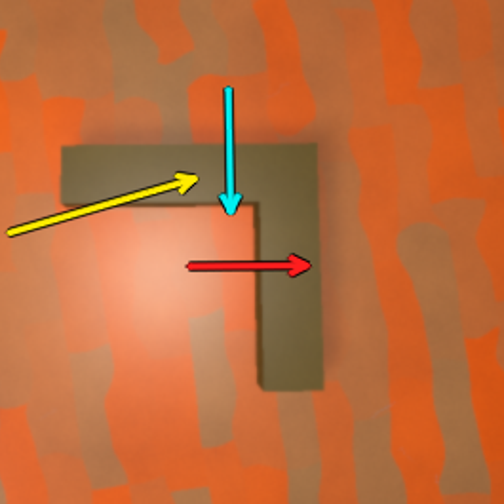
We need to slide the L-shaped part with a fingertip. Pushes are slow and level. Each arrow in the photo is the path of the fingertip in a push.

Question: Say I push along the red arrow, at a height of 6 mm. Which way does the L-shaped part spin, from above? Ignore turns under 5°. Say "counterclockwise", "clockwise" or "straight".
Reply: counterclockwise
